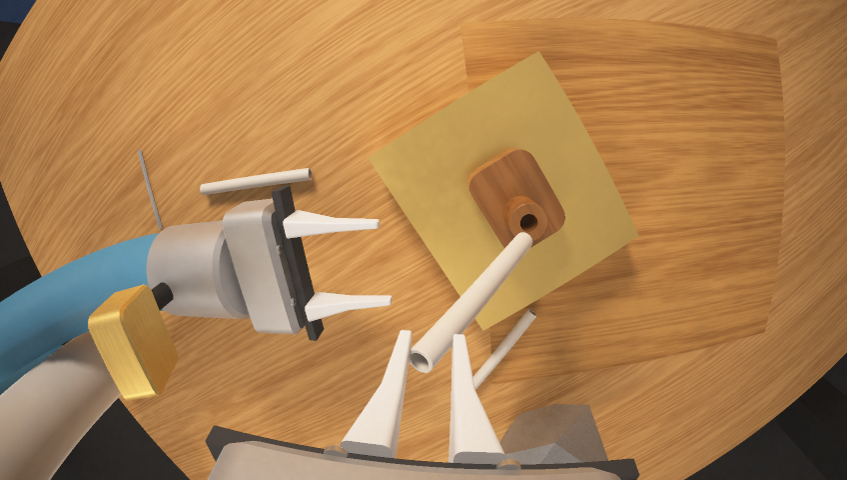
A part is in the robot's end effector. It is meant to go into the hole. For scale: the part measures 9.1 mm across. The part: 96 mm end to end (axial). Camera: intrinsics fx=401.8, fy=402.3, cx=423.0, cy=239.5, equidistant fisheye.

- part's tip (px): (523, 241)
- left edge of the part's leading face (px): (515, 239)
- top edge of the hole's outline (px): (529, 214)
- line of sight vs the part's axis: 30 deg
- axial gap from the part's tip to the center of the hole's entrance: 18.1 mm
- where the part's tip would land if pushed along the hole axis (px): (517, 232)
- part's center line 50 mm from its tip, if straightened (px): (548, 276)
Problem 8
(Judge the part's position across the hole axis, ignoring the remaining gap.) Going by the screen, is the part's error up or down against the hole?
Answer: The error is down on the screen.
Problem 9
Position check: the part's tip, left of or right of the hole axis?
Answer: left
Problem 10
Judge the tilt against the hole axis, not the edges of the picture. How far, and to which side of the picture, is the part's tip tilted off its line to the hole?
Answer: 28° to the right
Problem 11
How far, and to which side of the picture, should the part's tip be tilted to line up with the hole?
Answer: 28° to the left
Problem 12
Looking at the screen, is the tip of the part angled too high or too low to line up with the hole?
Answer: Too high
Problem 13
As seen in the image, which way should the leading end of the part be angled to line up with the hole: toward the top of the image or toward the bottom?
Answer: bottom
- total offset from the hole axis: 7.8 mm
